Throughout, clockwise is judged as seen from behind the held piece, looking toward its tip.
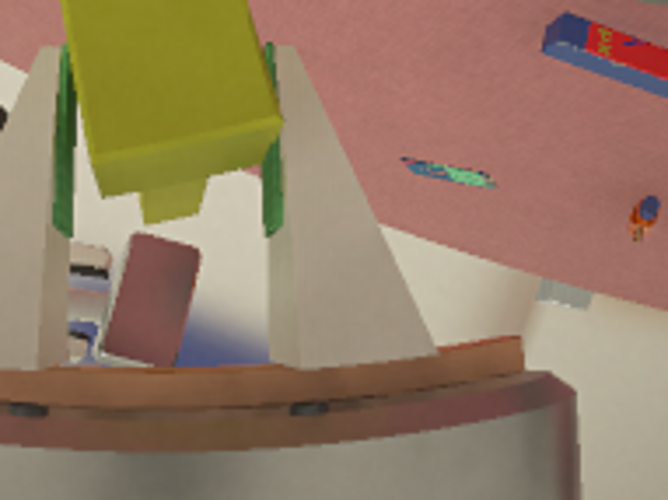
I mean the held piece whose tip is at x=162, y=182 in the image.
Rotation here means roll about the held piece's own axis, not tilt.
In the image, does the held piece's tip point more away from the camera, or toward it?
Away
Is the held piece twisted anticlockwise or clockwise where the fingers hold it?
Anticlockwise
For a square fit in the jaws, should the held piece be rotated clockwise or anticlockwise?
Clockwise
